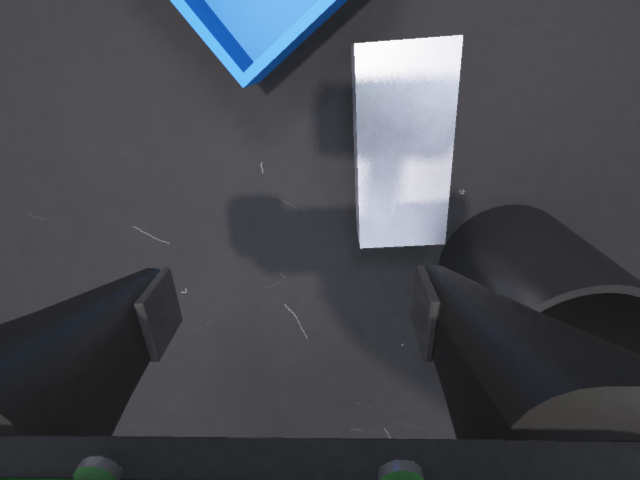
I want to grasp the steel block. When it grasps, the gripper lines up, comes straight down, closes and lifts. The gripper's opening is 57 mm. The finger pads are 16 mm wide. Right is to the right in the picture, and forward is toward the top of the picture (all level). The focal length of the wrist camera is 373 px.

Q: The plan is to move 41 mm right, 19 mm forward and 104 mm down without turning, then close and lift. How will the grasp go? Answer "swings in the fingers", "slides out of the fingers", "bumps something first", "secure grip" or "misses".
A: secure grip

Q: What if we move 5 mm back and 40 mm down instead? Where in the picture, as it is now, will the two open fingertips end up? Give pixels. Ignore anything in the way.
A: [222, 238] and [388, 236]

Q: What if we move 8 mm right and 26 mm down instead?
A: [235, 245] and [423, 243]

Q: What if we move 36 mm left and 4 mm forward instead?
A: [28, 277] and [261, 276]

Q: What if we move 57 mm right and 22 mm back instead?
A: [403, 367] and [623, 368]
